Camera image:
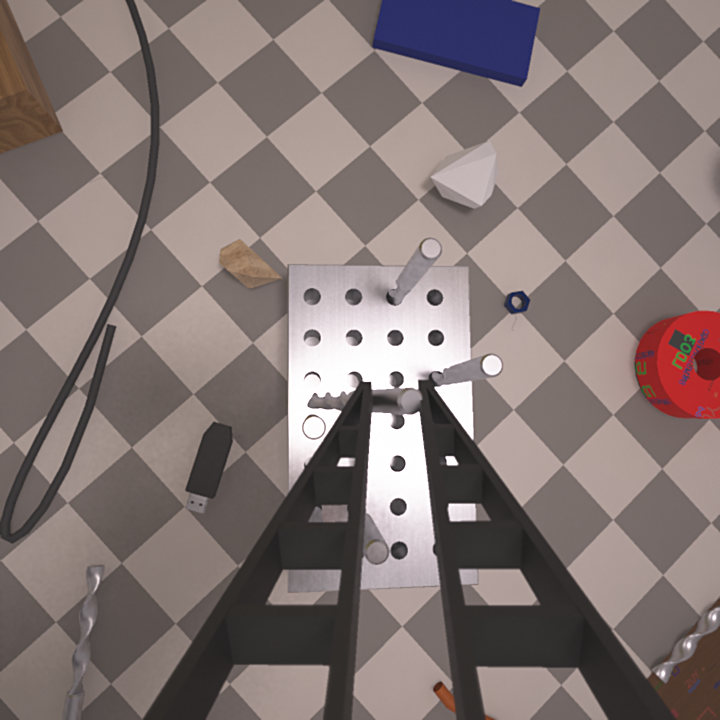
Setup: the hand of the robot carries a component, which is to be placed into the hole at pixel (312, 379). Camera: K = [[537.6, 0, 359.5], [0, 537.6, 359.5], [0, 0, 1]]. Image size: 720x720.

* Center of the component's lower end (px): (312, 400)
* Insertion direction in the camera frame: [-0.09, 0.09, 0.99]
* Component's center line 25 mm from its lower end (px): (331, 400)
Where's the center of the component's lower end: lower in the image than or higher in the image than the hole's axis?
Lower
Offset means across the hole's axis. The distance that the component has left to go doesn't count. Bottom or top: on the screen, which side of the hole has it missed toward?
bottom
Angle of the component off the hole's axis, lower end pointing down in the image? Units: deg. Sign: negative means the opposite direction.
-1
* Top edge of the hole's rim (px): (312, 370)
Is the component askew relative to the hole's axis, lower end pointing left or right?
Left
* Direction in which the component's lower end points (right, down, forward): [-0.35, 0.07, 0.93]
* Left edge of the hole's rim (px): (303, 379)
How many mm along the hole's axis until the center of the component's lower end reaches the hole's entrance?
Hard to tell when looking along the axis: roughly 0 to 5 mm. A look from the side would settle it.
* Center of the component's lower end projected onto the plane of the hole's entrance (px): (312, 400)
